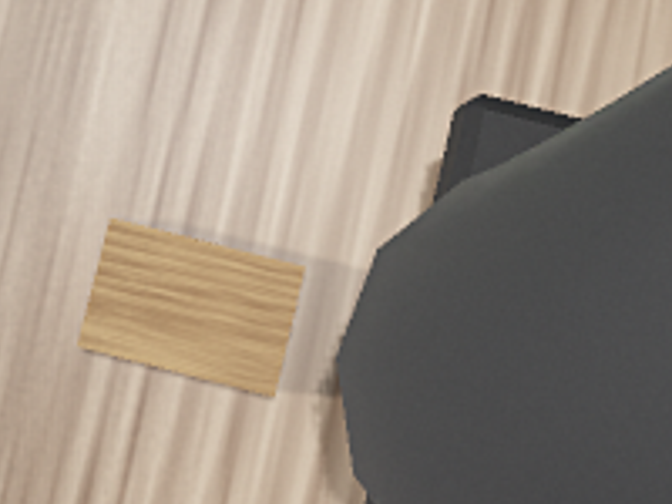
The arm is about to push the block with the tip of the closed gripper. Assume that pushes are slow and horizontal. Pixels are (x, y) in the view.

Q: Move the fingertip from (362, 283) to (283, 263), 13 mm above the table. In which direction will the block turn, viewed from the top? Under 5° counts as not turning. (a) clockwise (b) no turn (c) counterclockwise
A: c
